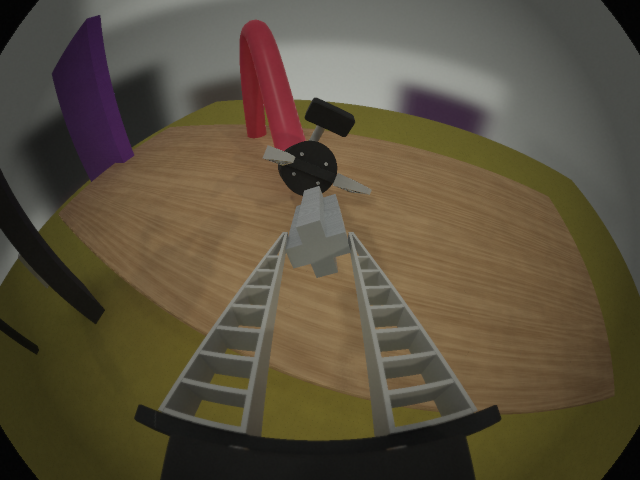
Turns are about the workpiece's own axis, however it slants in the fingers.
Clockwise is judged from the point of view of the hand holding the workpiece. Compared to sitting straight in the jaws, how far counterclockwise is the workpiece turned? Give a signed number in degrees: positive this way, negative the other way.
18
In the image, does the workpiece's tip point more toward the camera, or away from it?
Away
